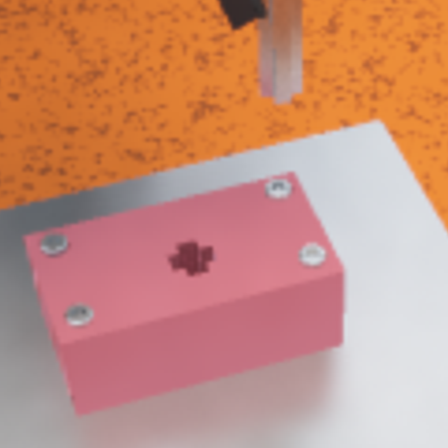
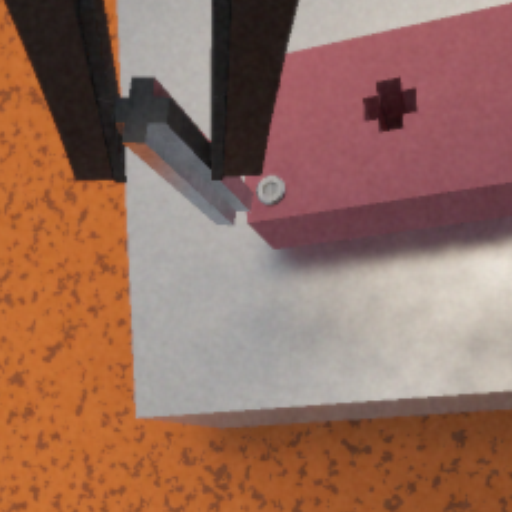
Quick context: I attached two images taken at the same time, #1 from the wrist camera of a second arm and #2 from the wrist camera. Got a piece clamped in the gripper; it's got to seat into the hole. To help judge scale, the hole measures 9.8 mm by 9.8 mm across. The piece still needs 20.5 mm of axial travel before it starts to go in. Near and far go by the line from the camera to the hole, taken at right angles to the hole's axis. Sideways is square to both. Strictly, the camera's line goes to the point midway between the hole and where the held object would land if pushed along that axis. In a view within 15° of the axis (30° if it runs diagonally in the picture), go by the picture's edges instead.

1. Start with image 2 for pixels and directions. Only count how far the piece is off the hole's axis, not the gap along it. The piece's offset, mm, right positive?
-32.9 mm
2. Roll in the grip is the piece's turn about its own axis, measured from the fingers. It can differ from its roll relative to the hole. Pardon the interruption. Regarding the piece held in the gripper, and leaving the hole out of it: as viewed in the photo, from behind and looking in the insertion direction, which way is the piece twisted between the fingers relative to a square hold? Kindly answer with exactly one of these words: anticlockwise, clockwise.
clockwise
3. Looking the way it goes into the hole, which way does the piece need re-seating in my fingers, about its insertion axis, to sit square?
Counterclockwise
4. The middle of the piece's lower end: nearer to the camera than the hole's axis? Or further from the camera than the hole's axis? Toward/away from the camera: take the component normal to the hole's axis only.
Nearer
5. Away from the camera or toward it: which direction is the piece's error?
Toward the camera.
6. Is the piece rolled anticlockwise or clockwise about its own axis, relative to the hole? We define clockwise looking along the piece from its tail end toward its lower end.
Clockwise
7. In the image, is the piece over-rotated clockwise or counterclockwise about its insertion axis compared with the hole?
clockwise
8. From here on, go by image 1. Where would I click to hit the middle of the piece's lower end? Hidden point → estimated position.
[280, 90]
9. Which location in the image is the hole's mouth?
[192, 258]
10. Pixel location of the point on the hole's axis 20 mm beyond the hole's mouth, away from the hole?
[185, 183]
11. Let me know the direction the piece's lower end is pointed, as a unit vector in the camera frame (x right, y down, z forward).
[0.00, 0.54, 0.84]
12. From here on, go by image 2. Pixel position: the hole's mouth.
[389, 104]
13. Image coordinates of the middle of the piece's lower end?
[229, 201]
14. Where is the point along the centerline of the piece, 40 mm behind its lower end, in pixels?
[142, 113]
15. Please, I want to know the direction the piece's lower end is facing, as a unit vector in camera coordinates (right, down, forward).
[0.35, 0.00, 0.94]
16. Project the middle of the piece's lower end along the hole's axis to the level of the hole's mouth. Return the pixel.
[258, 230]
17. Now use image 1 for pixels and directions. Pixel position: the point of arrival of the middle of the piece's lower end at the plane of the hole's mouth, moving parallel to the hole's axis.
[281, 168]
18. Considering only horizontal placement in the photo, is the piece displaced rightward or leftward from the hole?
It's displaced rightward.
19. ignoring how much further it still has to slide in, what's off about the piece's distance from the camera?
it's too far
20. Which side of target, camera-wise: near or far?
Far.
